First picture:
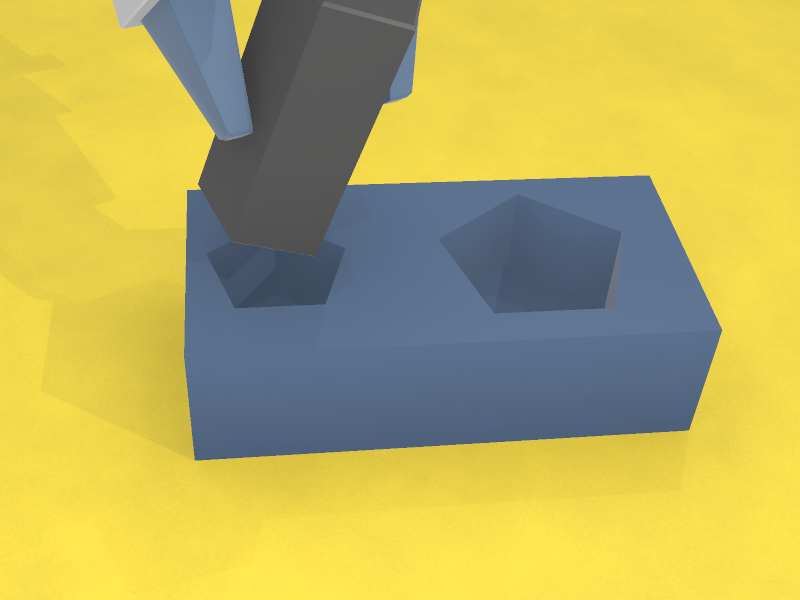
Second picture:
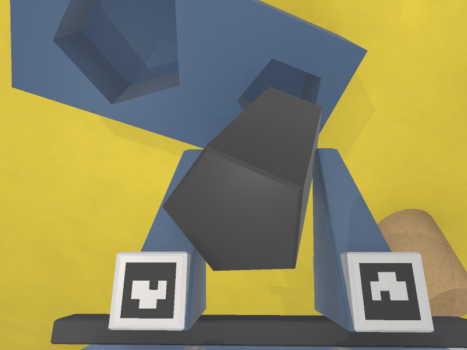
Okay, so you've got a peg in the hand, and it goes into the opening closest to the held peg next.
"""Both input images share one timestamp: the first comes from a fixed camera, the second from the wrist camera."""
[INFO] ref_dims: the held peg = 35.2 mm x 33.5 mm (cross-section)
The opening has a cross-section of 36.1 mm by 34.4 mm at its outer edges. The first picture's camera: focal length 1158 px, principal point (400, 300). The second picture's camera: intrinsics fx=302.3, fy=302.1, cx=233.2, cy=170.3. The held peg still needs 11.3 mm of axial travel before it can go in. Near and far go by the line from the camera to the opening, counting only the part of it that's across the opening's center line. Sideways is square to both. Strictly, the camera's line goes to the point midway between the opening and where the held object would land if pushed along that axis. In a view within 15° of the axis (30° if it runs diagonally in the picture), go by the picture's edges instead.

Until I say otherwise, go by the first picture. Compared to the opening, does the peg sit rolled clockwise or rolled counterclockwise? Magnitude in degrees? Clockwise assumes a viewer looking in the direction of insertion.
4° counterclockwise
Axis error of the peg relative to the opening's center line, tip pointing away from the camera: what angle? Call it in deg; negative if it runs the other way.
-1
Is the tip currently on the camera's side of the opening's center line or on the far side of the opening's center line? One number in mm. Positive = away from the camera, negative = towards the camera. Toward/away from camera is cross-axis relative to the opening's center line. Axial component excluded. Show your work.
The first picture: tip at (266, 213), opening at (277, 265)
The second picture: tip at (281, 129), opening at (280, 102)
Let g be the gap along the axis, d the offset away from the first picture's camera, and s the offset to the right in the first picture
s ≈ -2.5 mm
In the first picture it looks 13.4 mm out along the axis: 0.76 g + 0.65 d = 13.4
In the second picture it looks -3.7 mm across the axis (right is positive): -0.73 d - 0.68 s = -3.7
Solving: g = 11.3 mm, d = 7.4 mm
Answer: 7.4
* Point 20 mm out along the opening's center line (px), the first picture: (275, 203)
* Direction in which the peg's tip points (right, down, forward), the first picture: [-0.37, 0.72, 0.58]
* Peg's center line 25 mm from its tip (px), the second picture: (269, 152)
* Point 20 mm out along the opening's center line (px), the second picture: (288, 120)
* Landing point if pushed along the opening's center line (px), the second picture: (278, 119)
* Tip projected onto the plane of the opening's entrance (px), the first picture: (267, 247)
